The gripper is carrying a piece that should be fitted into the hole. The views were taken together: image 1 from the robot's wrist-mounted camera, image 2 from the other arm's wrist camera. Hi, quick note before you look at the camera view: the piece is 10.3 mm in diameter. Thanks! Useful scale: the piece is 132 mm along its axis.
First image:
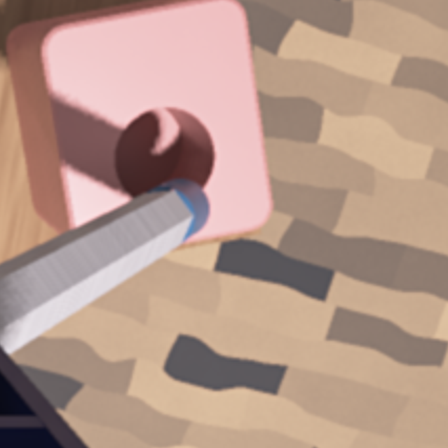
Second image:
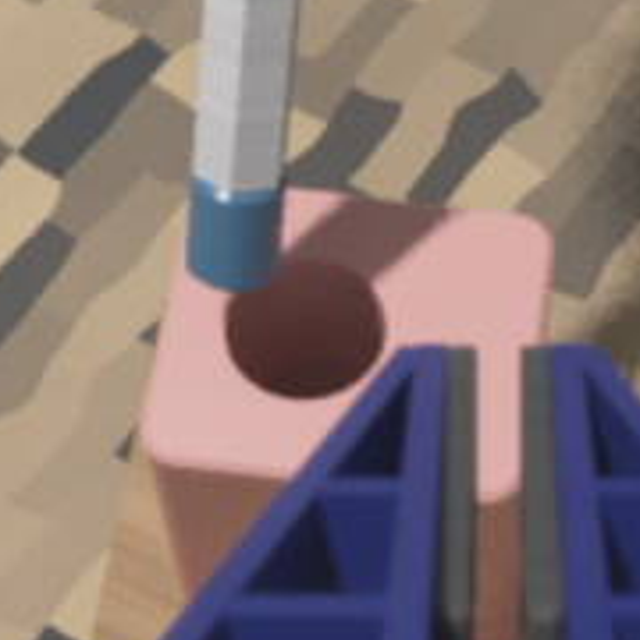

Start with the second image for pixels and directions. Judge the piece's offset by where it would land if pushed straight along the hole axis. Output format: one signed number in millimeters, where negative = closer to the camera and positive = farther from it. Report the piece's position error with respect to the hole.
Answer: 2.6
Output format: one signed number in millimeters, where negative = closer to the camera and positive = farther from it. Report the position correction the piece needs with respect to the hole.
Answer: -2.6
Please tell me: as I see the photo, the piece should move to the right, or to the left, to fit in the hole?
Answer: To the right
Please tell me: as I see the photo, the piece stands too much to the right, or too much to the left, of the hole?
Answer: Too much to the left
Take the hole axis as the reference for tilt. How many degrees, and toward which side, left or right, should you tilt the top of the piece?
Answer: 10 degrees, left
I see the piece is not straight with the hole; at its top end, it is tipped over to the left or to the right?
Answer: It is tipped to the right.
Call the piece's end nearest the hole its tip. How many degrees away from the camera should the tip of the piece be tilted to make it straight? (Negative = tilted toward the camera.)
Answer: 26°
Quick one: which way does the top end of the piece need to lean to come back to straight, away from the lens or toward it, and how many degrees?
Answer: Toward the lens, 26°
